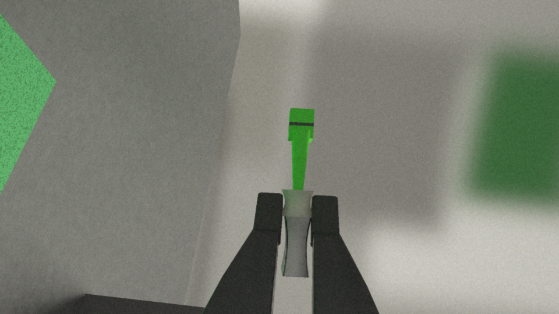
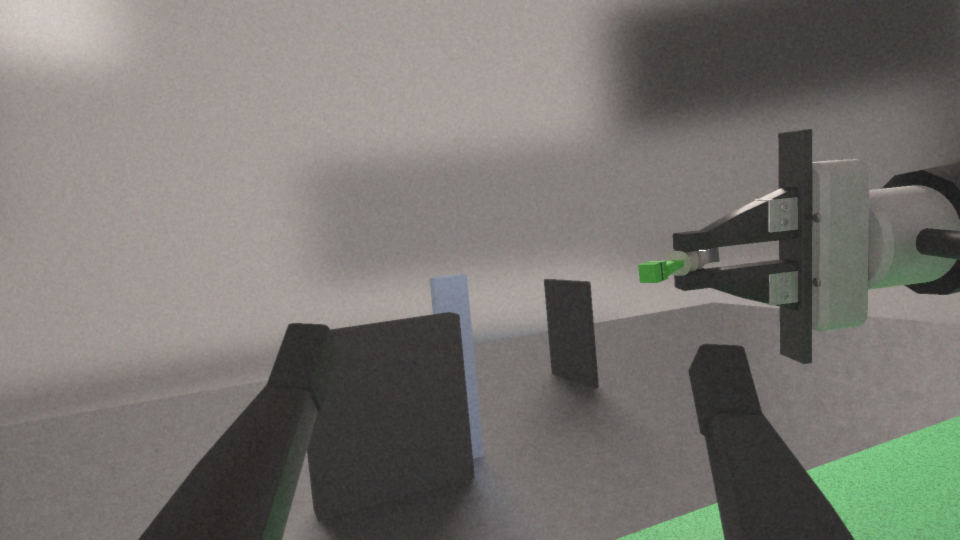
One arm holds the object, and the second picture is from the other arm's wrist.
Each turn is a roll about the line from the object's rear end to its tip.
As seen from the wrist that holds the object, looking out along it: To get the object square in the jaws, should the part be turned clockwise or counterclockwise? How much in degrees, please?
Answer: 4° counterclockwise

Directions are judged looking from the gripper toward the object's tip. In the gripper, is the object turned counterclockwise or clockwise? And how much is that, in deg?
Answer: 4° clockwise
